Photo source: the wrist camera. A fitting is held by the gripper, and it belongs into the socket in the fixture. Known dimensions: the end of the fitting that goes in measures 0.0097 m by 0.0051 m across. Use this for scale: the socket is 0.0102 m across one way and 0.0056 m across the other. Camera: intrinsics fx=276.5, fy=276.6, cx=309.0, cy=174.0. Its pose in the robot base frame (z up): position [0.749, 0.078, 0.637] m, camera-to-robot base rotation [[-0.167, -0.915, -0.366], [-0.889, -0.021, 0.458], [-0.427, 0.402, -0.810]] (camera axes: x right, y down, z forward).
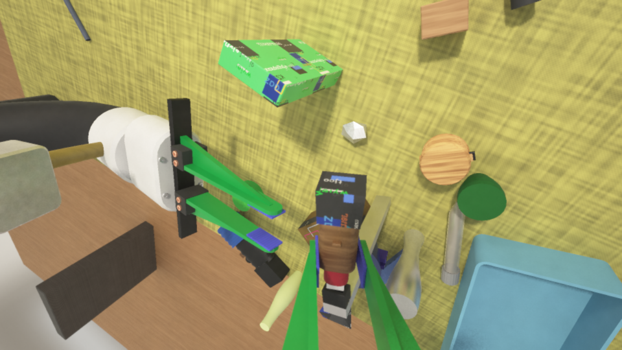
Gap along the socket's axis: 4 mm
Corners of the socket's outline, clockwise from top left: (329, 281), (345, 285), (342, 292), (326, 288)
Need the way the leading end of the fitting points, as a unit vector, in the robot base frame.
[-0.98, 0.20, -0.01]
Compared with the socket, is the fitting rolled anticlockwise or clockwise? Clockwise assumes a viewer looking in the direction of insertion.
Anticlockwise
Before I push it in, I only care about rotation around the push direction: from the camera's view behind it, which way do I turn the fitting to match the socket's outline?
Clockwise
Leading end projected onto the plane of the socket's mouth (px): (335, 290)
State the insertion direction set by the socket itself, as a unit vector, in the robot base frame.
[-1.00, 0.07, 0.00]
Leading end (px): (335, 286)
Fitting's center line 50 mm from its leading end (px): (340, 212)
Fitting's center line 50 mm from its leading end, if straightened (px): (328, 209)
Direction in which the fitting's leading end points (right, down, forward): [0.00, 0.89, 0.46]
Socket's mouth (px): (336, 286)
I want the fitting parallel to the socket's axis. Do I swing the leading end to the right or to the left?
Right
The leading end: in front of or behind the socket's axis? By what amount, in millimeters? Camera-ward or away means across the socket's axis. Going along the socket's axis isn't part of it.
In front, 3 mm
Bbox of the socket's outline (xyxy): [326, 281, 345, 292]
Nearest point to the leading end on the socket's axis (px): (335, 282)
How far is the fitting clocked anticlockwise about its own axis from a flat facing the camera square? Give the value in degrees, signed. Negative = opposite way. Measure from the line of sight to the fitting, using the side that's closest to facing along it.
-4
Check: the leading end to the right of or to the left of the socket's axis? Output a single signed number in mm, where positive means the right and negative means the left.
0
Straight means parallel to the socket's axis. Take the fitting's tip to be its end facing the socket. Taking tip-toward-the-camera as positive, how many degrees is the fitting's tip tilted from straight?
-4 degrees
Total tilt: 7°
